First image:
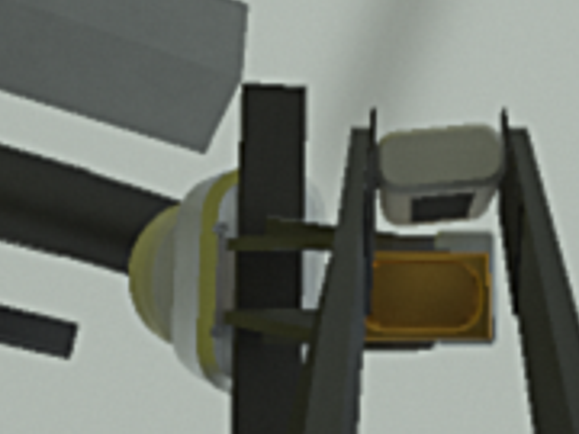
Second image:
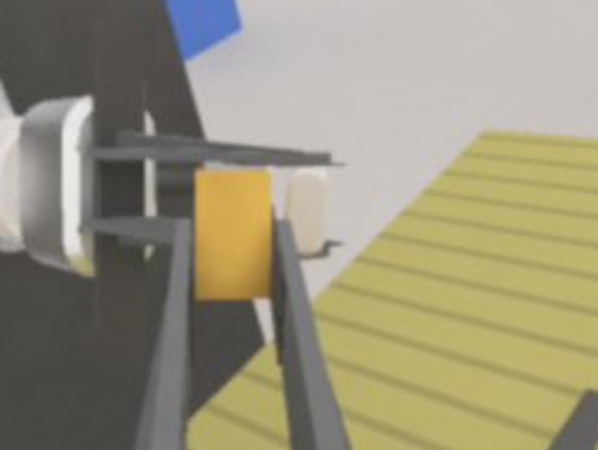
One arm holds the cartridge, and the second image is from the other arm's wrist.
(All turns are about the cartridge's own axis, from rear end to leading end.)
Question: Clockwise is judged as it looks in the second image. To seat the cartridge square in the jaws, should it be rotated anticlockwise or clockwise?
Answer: Anticlockwise
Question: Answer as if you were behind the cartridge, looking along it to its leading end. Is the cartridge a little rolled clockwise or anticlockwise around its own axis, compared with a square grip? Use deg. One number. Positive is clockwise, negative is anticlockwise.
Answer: -6
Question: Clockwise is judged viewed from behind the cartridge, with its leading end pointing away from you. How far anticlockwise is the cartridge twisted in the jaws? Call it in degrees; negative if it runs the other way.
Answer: 6
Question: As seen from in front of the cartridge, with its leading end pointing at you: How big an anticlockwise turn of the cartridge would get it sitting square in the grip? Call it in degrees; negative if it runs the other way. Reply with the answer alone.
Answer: 6
